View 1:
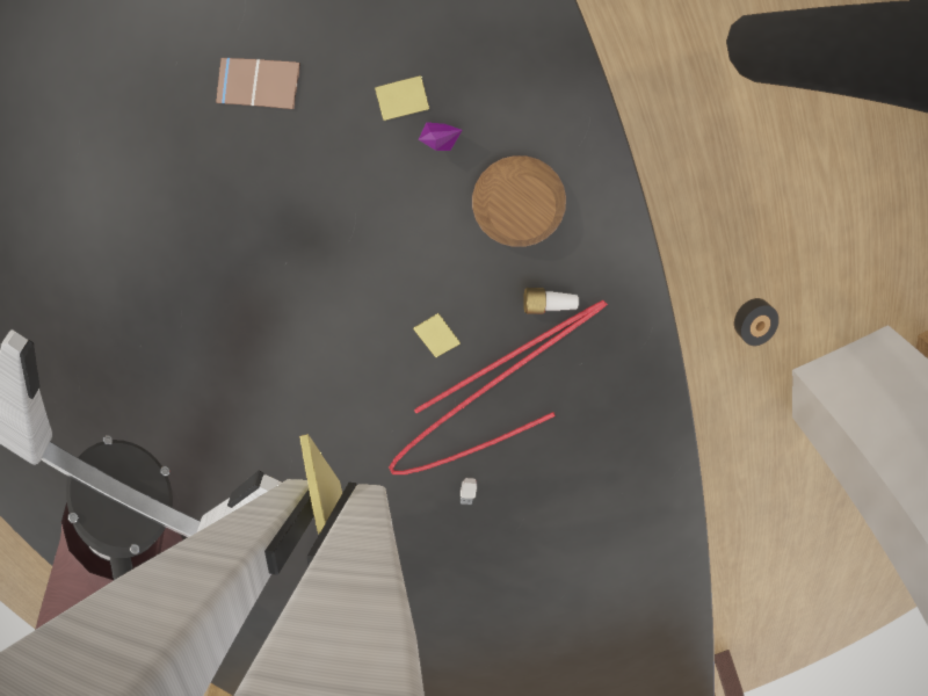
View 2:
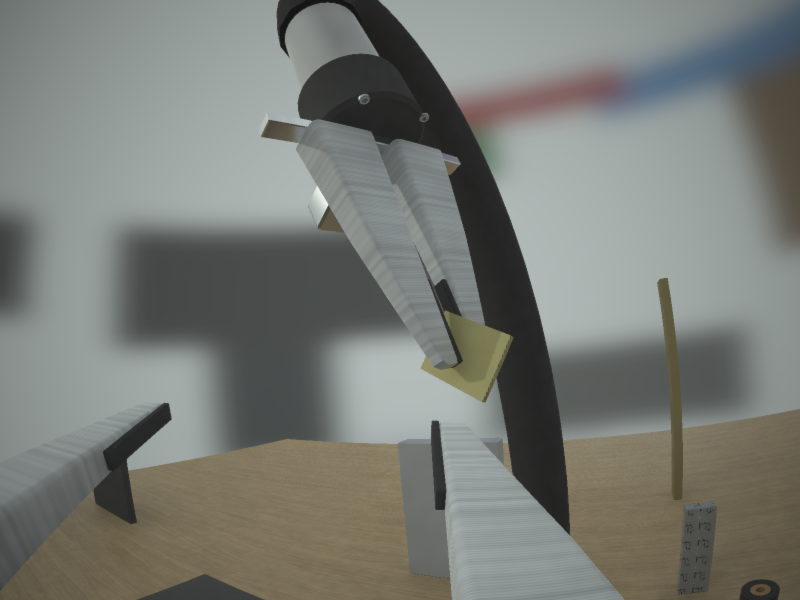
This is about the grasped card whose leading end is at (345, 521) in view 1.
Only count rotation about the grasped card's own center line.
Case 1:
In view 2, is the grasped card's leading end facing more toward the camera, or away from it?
toward
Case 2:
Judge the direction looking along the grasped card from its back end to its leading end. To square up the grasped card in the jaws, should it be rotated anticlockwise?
no
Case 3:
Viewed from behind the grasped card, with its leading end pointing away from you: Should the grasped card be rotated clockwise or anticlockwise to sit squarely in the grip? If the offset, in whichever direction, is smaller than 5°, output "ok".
clockwise
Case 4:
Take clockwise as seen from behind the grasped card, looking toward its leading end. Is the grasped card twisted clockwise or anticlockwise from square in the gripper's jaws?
anticlockwise
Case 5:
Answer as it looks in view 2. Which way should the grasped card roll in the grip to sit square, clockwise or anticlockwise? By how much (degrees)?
anticlockwise, 19.6°
